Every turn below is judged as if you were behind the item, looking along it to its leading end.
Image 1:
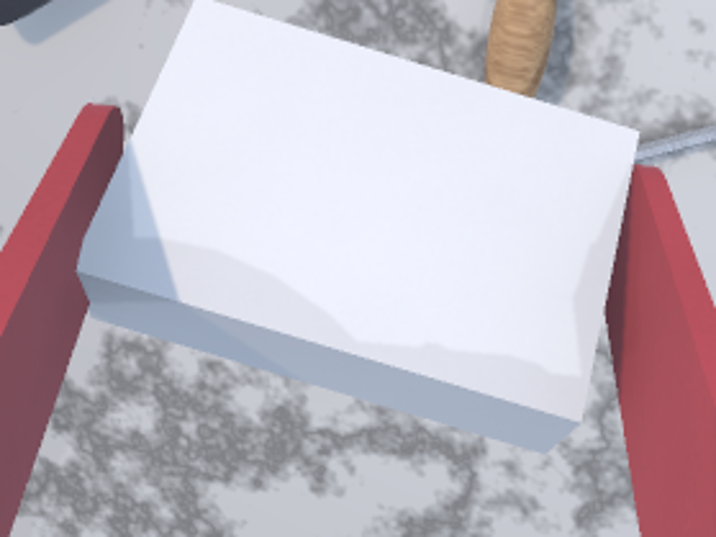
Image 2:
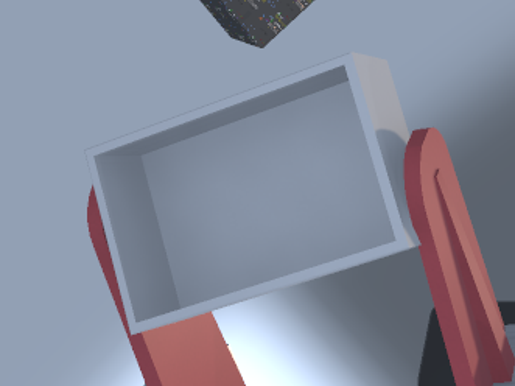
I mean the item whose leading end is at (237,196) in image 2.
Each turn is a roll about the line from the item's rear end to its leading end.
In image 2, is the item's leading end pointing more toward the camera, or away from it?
Toward

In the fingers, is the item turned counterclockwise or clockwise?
Clockwise
